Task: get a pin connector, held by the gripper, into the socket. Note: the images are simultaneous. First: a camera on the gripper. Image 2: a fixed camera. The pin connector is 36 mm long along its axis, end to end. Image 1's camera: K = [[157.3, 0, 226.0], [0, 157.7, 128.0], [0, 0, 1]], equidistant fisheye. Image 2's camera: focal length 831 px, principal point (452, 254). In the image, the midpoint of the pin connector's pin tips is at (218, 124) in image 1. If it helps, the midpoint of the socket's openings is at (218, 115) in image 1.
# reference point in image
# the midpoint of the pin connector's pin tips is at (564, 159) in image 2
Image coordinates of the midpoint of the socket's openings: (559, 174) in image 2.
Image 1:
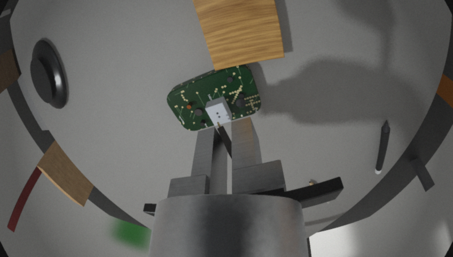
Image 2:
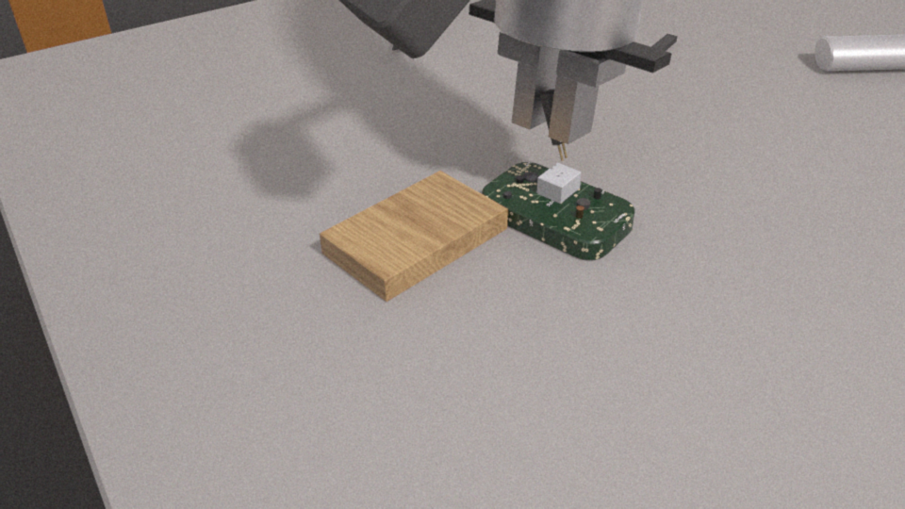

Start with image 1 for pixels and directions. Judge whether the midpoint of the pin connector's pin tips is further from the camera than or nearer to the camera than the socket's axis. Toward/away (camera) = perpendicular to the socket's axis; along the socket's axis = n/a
further

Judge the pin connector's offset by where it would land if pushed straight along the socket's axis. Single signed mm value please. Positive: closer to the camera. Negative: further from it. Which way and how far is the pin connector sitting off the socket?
-2.7

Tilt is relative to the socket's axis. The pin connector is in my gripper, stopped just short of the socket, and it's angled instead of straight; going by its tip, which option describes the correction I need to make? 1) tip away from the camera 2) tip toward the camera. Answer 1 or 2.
2

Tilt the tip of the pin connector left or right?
Right

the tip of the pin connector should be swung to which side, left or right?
right

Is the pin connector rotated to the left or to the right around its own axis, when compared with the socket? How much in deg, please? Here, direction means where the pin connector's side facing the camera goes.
Can't tell exactly from this view: somewhere between 9° left and 28° right. I'd look again from closer, or from another side.

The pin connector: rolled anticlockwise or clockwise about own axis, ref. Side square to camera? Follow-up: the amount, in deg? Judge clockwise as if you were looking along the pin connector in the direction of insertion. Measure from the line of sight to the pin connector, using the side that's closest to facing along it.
Hard to tell from this view: somewhere between 25° clockwise and 20° anticlockwise. A closer look or another angle would help.
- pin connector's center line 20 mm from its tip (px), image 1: (226, 139)
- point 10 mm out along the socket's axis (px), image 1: (217, 123)
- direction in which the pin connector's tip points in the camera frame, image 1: [-0.28, -0.52, 0.81]
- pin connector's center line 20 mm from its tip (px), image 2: (555, 122)
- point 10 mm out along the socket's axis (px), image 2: (561, 157)
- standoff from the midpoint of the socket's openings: 7.7 mm
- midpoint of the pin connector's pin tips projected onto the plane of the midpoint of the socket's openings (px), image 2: (563, 171)
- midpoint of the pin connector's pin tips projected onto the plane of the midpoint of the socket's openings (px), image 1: (219, 118)

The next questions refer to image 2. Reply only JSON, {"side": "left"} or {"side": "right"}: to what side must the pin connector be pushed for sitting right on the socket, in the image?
{"side": "left"}

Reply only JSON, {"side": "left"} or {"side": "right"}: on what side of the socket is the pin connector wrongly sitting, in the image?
{"side": "right"}
